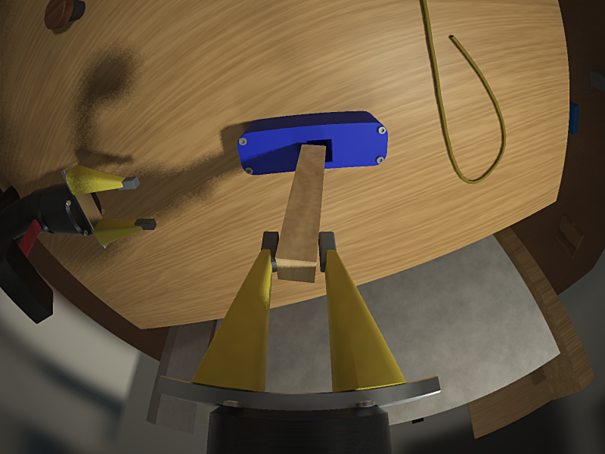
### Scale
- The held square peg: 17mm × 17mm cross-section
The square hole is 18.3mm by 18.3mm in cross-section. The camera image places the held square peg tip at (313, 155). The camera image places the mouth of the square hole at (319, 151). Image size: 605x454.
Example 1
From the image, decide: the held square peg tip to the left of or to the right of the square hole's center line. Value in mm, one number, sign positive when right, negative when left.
-4.7

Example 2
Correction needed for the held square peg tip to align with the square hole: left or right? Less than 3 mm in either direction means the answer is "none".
Right

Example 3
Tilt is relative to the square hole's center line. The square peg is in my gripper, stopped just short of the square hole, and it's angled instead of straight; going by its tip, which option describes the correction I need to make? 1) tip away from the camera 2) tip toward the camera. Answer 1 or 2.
1

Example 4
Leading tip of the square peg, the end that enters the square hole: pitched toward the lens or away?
Toward the lens

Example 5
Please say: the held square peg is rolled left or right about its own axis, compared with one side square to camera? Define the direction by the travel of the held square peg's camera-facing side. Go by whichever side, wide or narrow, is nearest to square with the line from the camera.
Left

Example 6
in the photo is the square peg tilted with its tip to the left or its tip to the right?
right

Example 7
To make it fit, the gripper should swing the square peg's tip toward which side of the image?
Left
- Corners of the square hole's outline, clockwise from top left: (306, 141), (331, 139), (332, 161), (308, 163)
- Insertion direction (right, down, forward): [-0.01, -0.62, 0.78]
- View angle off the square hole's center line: 23 degrees
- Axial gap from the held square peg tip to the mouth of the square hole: 4.7 mm
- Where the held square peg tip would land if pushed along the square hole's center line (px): (313, 152)
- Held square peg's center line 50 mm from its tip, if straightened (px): (317, 190)
